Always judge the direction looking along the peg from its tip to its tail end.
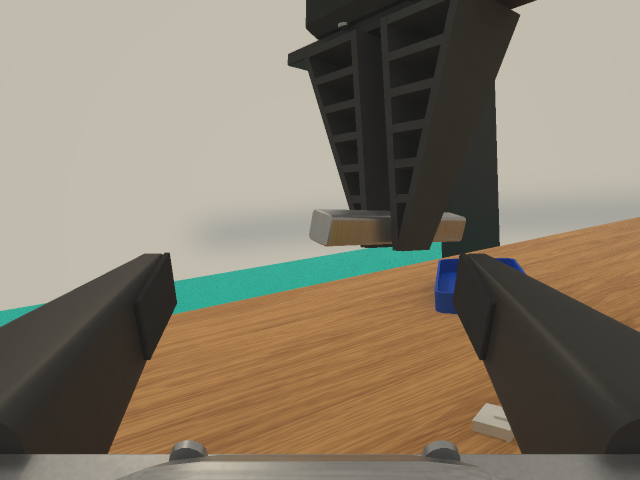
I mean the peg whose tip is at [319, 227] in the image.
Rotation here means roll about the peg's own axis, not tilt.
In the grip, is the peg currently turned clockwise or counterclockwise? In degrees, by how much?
Clockwise, 14°
